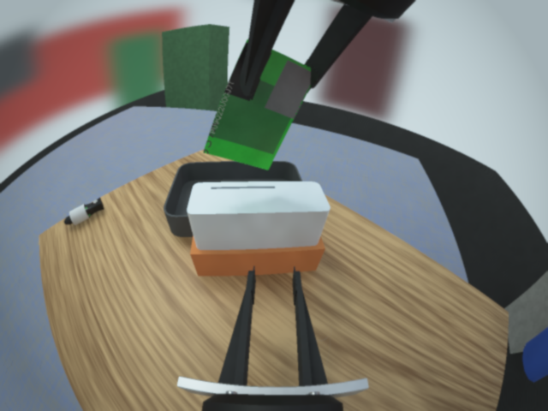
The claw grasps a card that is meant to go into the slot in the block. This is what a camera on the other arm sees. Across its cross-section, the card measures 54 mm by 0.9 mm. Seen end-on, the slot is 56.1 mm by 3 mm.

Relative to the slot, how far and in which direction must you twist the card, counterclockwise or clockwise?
Twist it 6° clockwise.
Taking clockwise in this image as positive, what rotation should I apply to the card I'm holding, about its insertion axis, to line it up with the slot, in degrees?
+6°
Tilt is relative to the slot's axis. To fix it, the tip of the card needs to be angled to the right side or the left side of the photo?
It needs to be angled to the right side.
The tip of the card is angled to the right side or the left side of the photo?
It is angled to the left side.
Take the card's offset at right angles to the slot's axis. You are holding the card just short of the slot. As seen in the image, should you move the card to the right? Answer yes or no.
Yes
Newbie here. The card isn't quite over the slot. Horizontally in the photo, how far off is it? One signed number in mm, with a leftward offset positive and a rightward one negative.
+5.0 mm
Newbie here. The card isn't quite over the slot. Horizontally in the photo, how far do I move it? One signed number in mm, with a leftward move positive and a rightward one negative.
-5.0 mm
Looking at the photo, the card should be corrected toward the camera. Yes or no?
No
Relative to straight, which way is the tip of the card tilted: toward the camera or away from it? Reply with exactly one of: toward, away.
toward
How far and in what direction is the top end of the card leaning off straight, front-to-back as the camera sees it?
4° away from the camera
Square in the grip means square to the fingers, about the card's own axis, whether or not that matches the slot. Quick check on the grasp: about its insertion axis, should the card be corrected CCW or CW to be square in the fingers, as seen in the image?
CCW
